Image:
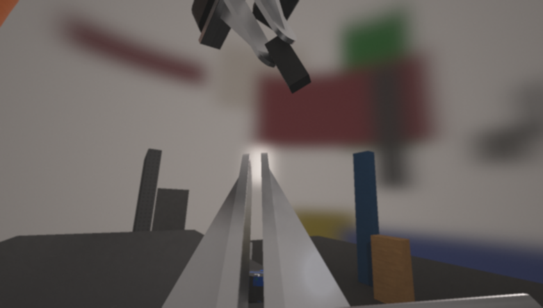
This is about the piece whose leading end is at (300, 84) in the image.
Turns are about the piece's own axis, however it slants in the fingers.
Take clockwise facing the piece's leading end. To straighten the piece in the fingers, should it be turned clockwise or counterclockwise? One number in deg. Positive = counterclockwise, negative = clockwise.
31
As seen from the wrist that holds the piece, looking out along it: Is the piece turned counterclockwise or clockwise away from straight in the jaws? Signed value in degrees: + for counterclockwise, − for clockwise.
31
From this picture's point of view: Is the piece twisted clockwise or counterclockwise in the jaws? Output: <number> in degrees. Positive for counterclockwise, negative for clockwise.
-31
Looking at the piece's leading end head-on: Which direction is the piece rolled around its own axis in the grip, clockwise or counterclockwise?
clockwise
